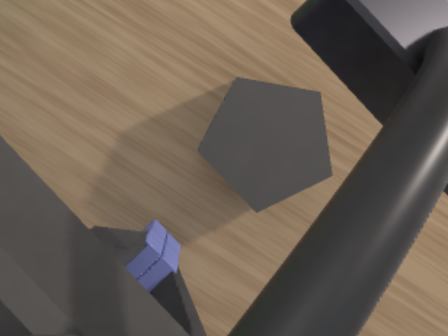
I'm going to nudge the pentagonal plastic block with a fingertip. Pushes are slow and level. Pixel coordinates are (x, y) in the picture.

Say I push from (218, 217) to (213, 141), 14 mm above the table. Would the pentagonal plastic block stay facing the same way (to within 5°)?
No
